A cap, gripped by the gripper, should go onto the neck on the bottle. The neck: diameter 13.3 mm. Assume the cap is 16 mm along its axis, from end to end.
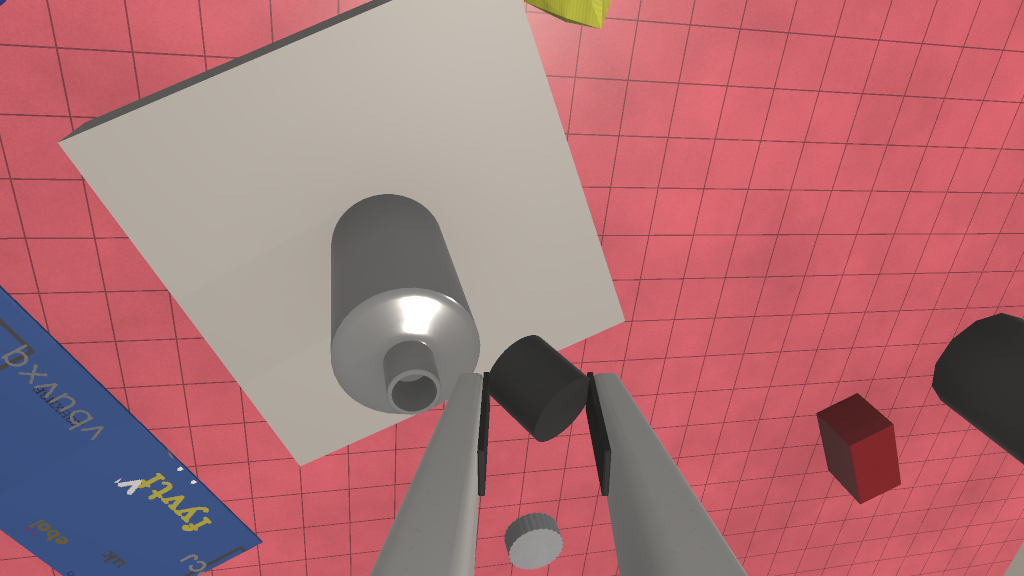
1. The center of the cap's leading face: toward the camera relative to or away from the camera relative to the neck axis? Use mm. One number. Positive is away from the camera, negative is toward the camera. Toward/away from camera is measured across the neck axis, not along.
-4.1

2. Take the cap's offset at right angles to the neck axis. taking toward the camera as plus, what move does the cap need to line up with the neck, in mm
-4.1 mm

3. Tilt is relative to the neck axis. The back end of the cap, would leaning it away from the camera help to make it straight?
No

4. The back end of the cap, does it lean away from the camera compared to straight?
Yes

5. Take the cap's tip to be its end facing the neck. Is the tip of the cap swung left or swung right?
It's swung left.

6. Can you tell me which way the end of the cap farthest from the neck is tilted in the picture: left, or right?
Right

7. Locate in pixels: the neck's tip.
x=414, y=393

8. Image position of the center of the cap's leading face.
x=515, y=365

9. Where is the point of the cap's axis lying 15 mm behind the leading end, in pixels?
x=559, y=406

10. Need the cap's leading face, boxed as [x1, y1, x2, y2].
[485, 334, 543, 396]

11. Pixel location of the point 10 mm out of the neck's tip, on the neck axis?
x=419, y=418

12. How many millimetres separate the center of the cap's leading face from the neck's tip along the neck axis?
7.0 mm

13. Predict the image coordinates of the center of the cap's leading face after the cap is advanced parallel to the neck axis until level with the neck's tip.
x=508, y=349

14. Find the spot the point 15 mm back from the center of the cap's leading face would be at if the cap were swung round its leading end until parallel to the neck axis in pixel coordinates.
x=531, y=404

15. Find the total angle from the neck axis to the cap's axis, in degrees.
32°
